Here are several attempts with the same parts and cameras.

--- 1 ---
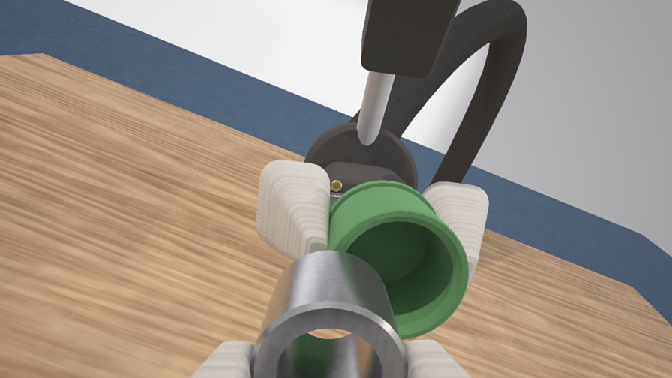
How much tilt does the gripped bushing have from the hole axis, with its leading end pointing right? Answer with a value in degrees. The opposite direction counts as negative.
0
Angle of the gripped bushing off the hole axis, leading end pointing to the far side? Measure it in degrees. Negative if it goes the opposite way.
1
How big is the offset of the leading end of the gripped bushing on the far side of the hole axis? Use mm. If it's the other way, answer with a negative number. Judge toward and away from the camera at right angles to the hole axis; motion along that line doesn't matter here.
2.7
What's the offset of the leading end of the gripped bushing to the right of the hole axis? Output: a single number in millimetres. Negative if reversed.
-19.6
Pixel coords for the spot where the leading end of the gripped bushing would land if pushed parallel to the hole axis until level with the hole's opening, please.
(329, 300)

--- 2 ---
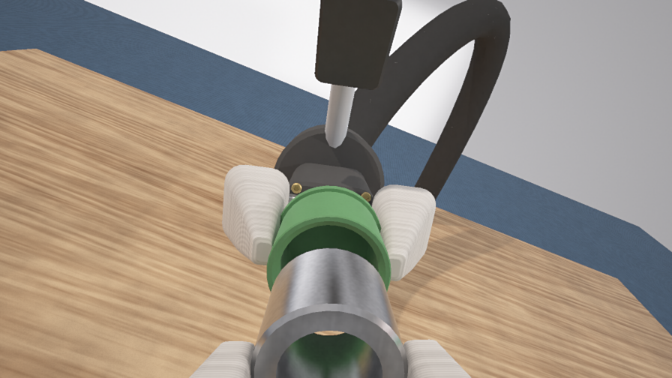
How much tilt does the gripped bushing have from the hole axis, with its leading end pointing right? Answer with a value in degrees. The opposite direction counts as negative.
0
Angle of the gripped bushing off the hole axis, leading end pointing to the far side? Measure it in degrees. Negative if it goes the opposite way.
0
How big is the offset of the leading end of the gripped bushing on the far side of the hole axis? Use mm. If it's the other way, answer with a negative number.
0.0
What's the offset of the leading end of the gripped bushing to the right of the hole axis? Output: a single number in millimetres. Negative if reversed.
0.0
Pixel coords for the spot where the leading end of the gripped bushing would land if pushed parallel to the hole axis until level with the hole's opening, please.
(328, 274)

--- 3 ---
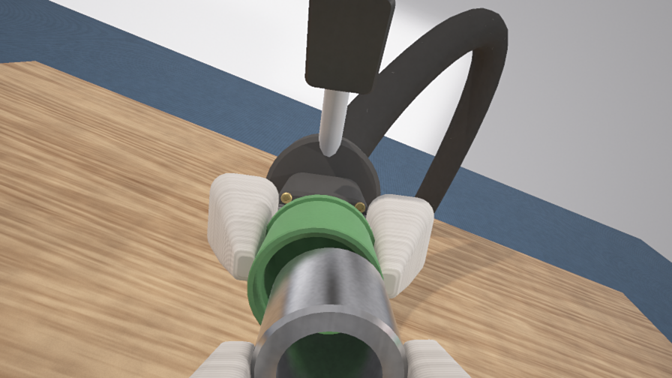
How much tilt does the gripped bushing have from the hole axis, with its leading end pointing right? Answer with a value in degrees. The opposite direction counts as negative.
0
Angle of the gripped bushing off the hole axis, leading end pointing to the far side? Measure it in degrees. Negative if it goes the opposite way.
-3
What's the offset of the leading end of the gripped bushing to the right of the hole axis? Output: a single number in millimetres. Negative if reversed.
3.8
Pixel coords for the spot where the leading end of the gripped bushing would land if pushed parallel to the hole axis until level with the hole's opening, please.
(329, 292)

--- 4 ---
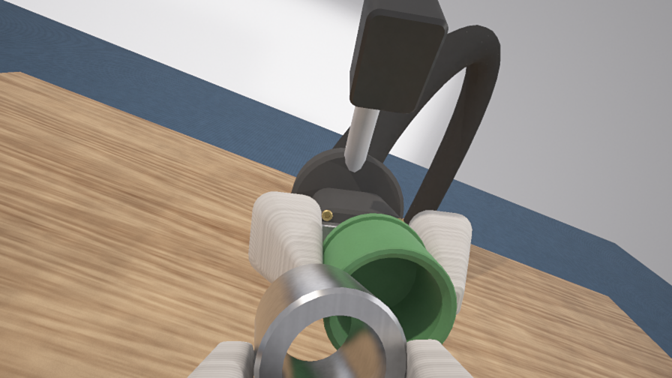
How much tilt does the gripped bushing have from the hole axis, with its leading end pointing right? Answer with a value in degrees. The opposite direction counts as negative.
-11
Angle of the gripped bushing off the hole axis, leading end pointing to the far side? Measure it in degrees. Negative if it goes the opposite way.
10
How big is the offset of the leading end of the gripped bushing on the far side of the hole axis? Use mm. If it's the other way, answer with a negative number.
-5.3
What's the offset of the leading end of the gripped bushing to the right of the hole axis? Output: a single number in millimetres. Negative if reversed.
-21.6
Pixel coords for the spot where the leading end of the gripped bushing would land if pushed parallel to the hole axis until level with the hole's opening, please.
(313, 312)

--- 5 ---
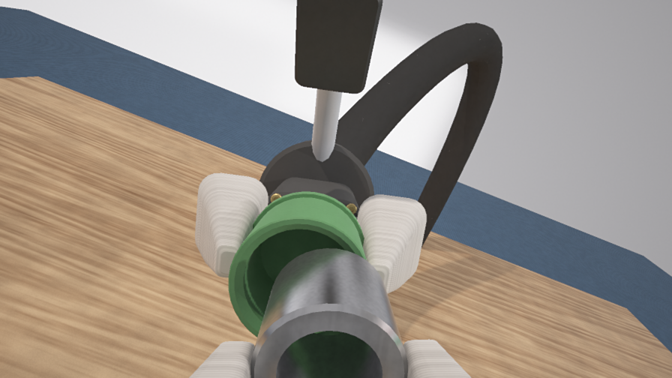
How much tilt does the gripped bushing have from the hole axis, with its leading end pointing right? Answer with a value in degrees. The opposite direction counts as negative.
0
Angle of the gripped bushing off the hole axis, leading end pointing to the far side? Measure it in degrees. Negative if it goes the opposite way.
-5
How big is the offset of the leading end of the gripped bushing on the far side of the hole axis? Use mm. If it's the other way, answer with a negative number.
2.9
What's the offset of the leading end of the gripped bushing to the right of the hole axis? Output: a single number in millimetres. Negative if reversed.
8.3
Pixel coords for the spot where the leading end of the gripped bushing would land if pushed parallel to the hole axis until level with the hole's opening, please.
(329, 299)
